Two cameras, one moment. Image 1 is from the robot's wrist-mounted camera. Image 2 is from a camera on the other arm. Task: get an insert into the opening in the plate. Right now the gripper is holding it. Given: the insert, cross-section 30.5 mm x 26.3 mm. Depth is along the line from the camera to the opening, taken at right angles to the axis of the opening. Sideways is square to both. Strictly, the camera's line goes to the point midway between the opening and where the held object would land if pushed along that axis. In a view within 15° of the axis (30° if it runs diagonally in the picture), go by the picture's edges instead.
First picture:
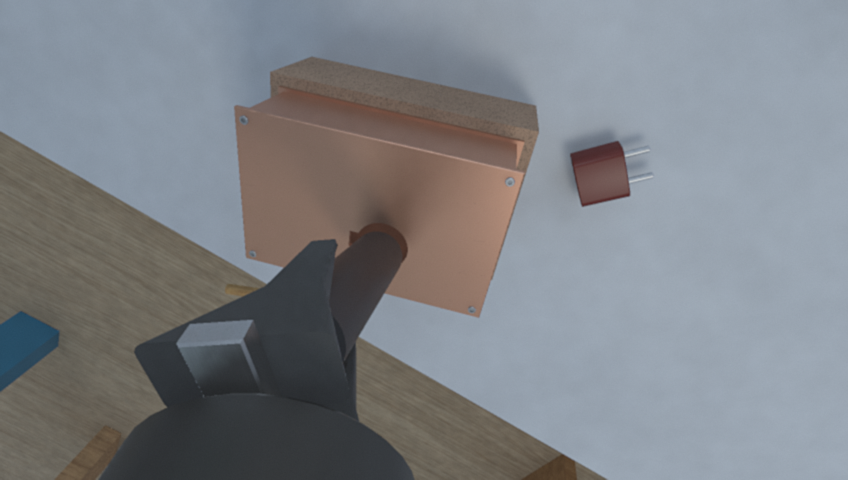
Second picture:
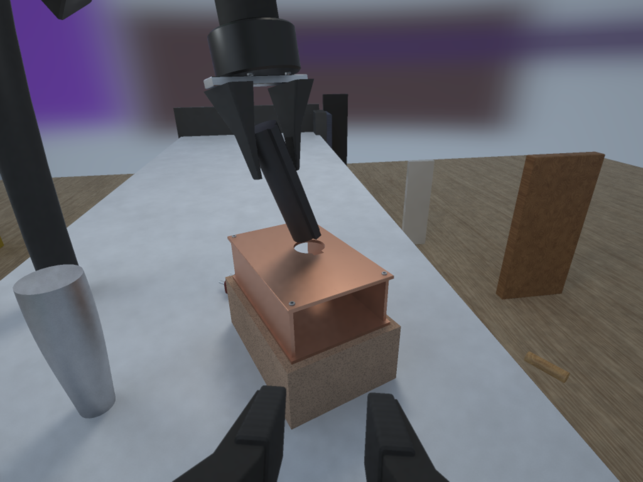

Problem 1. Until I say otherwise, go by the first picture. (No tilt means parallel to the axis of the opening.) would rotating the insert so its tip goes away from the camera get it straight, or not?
no
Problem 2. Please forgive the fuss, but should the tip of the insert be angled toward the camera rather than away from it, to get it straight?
Yes
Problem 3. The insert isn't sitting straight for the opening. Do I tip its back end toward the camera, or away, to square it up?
Away
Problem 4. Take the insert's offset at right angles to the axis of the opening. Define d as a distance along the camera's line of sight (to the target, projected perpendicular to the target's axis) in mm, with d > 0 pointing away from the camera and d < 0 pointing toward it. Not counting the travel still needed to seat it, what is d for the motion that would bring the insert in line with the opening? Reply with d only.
2.5
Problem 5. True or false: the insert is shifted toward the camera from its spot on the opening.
True
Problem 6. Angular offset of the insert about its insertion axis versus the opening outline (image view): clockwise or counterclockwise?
counterclockwise
